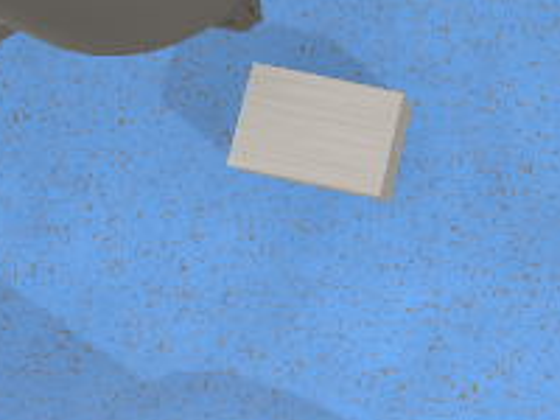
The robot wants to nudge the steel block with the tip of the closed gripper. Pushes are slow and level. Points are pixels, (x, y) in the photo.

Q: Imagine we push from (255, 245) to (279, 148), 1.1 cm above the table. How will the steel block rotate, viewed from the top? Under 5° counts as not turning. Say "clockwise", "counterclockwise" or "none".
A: clockwise
